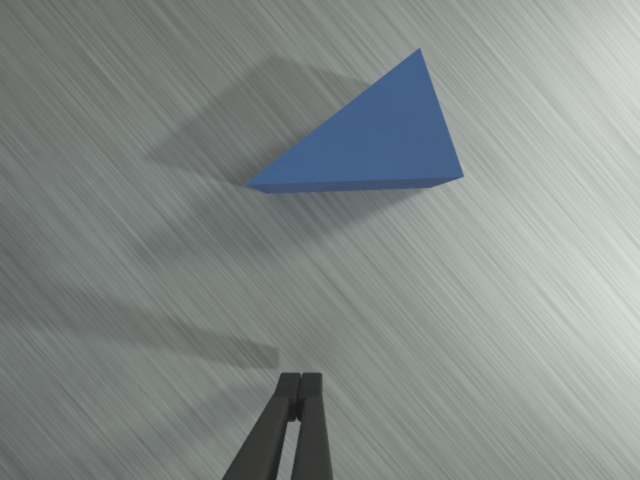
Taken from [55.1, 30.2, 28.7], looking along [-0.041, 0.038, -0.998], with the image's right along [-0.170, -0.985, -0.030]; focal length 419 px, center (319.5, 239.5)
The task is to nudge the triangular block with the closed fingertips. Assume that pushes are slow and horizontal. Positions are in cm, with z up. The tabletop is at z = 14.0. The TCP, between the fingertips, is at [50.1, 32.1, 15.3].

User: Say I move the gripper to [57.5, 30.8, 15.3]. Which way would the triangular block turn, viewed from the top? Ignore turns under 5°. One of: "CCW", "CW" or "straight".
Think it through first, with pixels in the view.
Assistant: The push goes from [301, 383] to [301, 150].
In the view, it goes mostly up.
The center of mass is at [369, 149].
The push's line passes left of the center of mass.
Pushing up, left of the center of mass, turns it clockwise.
Answer: CW

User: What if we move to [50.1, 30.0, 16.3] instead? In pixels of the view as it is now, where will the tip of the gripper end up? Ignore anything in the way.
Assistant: [370, 385]

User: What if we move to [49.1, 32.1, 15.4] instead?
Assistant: [306, 415]
